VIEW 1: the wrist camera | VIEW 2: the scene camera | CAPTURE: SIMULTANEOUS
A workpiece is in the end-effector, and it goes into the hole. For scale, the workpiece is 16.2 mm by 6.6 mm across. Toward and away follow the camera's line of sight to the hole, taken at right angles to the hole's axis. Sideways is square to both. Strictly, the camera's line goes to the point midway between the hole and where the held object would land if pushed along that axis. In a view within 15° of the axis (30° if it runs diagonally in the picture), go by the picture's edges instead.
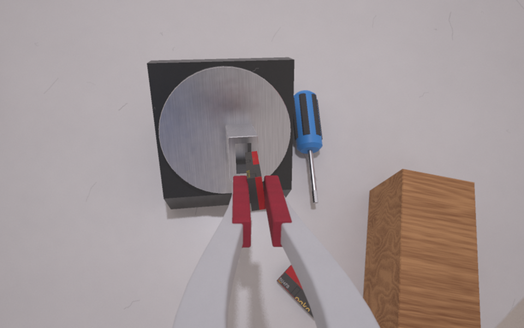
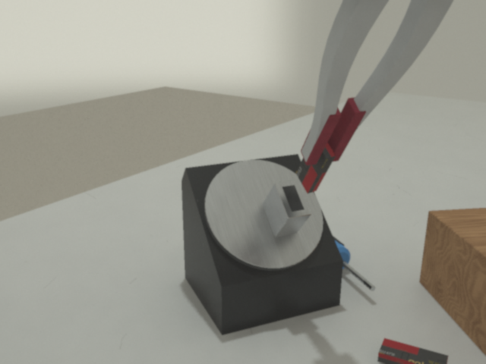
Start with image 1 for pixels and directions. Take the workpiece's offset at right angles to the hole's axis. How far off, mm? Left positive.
-4 mm

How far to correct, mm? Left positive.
4 mm
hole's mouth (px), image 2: [293, 198]

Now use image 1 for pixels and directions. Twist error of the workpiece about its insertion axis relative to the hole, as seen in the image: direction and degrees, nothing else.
counterclockwise 6°

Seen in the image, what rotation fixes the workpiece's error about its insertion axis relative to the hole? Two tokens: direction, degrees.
clockwise 6

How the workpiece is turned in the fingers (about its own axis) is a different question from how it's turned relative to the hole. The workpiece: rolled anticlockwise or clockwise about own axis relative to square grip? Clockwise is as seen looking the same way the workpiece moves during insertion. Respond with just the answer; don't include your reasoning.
anticlockwise

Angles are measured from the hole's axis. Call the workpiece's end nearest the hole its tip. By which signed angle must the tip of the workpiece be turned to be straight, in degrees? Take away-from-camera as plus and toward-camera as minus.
-3°
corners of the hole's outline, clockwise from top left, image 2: [281, 186], [294, 184], [304, 209], [291, 211]
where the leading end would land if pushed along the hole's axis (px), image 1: [249, 155]
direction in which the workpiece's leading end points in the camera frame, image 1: [-0.07, -0.33, 0.94]
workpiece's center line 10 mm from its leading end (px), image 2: [310, 173]
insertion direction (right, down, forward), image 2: [-0.26, 0.52, 0.81]
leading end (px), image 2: [305, 182]
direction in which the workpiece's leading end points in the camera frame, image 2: [-0.18, 0.54, 0.82]
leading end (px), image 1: [252, 165]
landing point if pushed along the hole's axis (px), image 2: [297, 195]
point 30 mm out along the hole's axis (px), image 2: [309, 173]
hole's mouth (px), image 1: [243, 158]

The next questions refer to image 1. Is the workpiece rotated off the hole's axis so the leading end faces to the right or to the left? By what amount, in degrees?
4° right

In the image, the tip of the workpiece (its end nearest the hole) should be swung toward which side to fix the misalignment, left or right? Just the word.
left
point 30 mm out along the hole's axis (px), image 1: [249, 178]
